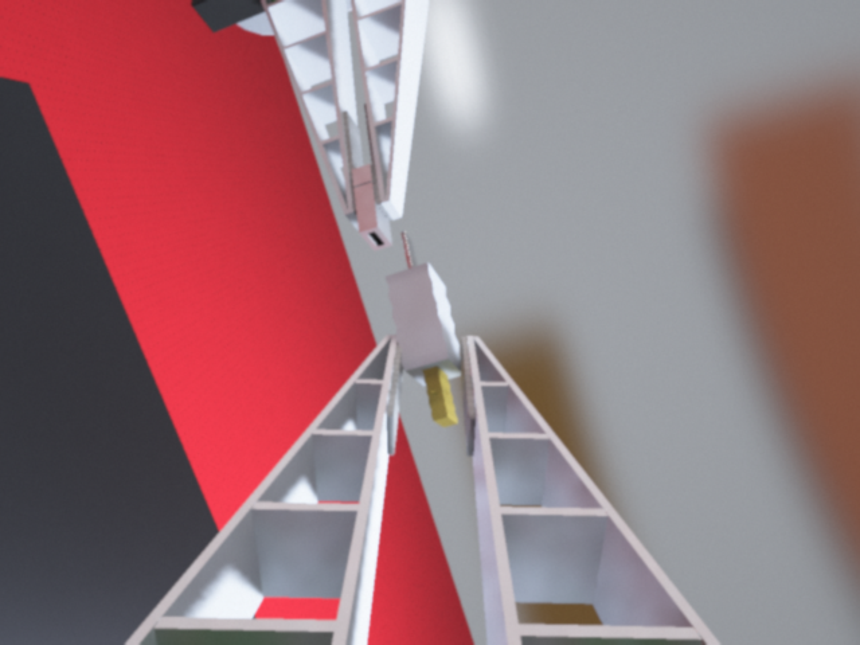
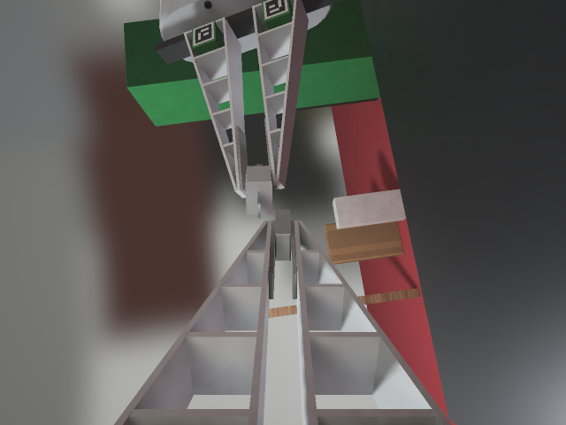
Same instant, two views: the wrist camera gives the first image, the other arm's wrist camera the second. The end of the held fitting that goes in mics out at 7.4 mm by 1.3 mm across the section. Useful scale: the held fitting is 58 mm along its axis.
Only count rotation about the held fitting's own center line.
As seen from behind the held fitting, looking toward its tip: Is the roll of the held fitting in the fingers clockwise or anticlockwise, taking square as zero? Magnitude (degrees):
18 degrees anticlockwise

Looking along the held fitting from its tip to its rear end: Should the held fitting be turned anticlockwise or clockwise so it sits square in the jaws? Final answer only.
anticlockwise

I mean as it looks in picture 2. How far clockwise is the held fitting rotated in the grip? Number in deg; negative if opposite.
18

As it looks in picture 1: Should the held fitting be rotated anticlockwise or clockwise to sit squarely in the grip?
clockwise

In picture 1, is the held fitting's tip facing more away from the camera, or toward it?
away
